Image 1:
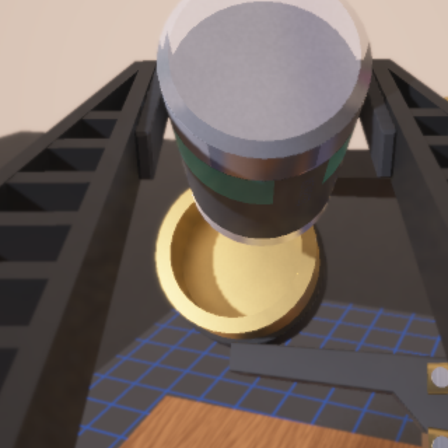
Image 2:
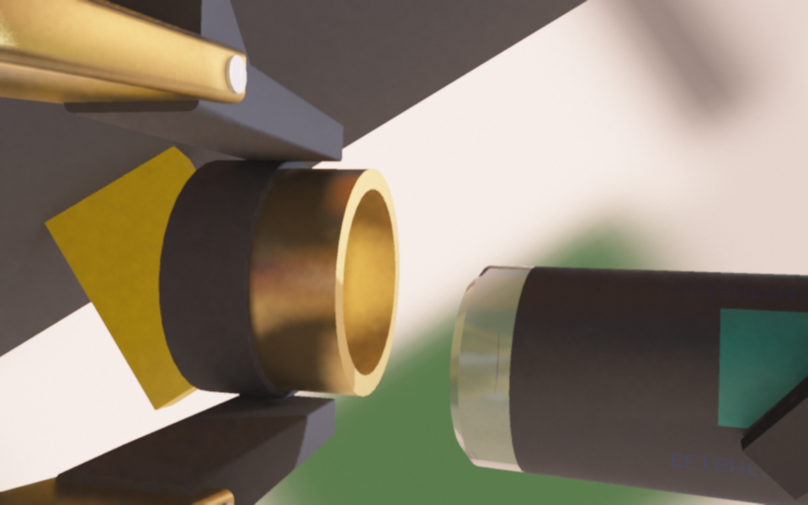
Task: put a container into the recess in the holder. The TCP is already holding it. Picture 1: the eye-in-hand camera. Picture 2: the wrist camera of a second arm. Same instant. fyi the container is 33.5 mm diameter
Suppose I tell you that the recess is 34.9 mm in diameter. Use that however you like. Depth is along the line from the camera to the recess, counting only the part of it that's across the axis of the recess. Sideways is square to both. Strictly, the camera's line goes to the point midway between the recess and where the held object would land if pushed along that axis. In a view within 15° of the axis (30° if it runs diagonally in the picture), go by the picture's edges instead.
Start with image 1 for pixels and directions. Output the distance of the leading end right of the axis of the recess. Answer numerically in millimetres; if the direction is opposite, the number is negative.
14

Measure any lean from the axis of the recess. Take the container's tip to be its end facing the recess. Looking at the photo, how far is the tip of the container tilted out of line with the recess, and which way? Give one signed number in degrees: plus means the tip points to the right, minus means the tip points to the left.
-6°

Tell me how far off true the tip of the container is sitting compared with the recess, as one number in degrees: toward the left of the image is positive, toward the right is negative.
6°

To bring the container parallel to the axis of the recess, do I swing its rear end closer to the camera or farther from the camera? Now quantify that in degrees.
farther, 5 degrees

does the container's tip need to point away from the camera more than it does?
no

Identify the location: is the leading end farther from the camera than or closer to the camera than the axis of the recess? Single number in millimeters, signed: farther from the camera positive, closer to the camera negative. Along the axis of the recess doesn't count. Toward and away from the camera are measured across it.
6

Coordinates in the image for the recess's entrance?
(235, 248)

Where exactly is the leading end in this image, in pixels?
(261, 177)

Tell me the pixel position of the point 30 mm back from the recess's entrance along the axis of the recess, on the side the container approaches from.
(212, 218)

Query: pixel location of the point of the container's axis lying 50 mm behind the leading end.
(263, 90)

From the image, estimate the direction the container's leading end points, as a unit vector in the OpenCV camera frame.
[0.00, 0.39, 0.92]

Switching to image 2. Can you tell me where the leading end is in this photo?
(477, 362)

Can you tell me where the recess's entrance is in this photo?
(372, 281)

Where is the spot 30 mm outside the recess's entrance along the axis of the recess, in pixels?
(533, 288)

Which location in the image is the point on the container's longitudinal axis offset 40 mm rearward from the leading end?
(732, 383)

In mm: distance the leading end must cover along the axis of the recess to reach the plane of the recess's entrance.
21 mm

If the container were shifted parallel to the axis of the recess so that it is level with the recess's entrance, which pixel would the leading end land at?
(356, 354)

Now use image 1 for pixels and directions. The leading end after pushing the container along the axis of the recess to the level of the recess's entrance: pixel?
(272, 203)
